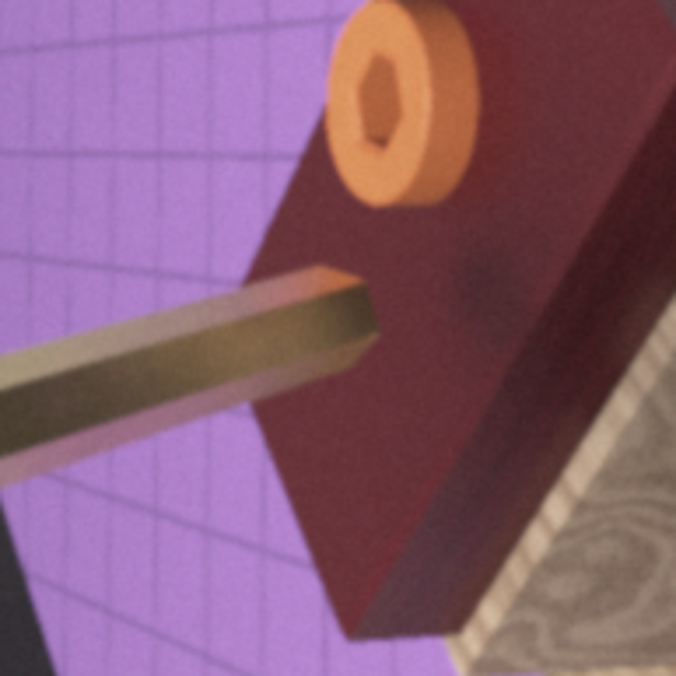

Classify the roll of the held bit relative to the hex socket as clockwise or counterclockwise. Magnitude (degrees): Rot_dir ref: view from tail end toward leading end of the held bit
2° clockwise
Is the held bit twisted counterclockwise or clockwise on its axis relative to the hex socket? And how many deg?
2° clockwise
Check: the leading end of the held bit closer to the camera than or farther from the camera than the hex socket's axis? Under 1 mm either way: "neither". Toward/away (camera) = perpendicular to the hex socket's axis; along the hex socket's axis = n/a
Closer
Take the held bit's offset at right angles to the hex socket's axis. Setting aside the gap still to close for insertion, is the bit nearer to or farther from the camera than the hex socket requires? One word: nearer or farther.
nearer
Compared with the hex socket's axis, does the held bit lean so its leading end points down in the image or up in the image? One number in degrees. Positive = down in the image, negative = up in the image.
-7
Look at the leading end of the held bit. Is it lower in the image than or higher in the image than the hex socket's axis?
Lower
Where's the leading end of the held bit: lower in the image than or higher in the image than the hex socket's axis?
Lower
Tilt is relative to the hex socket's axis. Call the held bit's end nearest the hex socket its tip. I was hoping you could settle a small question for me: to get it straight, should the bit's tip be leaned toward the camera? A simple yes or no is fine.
Yes
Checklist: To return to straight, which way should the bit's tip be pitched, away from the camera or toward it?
The tip should be pitched 31° toward the camera.
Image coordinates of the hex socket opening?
(373,101)
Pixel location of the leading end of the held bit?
(338,315)
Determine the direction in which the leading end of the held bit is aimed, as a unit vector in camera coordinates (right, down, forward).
[0.62, -0.08, 0.78]
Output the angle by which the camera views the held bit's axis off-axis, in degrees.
32
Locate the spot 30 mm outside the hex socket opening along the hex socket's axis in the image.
(67,95)
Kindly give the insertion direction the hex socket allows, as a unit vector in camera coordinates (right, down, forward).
[0.94, 0.02, 0.34]
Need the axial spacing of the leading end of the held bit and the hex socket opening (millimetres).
12.8
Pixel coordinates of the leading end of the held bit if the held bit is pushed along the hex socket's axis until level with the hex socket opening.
(474,313)
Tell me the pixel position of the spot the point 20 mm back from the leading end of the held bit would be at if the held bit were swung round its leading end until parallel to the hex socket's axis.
(113,318)
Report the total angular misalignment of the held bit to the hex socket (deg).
32
